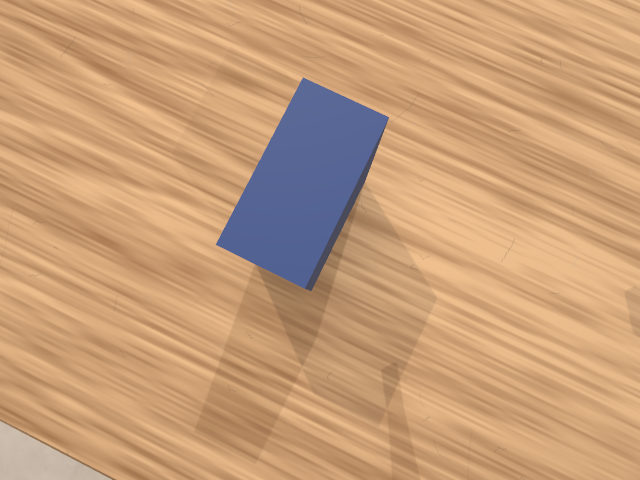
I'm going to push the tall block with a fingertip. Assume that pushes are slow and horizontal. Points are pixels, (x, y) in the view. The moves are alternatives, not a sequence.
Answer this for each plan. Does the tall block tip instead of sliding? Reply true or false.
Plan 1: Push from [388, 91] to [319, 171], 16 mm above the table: false
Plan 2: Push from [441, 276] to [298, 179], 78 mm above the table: true
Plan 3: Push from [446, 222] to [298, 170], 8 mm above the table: false
